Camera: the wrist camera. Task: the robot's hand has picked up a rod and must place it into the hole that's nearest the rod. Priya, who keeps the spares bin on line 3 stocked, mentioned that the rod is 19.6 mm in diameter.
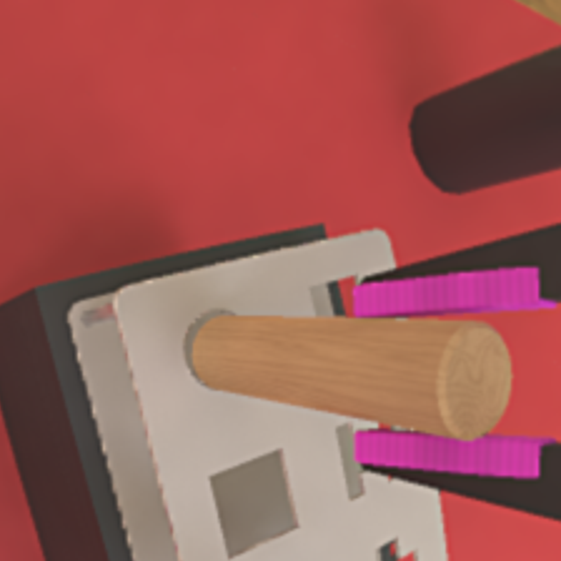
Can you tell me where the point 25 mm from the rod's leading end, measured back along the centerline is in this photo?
[278, 358]

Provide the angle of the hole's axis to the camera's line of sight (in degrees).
30

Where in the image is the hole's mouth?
[219, 349]

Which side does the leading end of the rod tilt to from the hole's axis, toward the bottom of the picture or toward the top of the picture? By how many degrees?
5° up

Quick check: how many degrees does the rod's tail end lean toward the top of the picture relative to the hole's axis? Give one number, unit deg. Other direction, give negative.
-5

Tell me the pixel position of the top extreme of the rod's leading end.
[222, 319]

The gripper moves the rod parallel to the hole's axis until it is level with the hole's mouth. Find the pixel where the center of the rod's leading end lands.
[219, 353]

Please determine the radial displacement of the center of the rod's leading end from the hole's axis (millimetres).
1.0
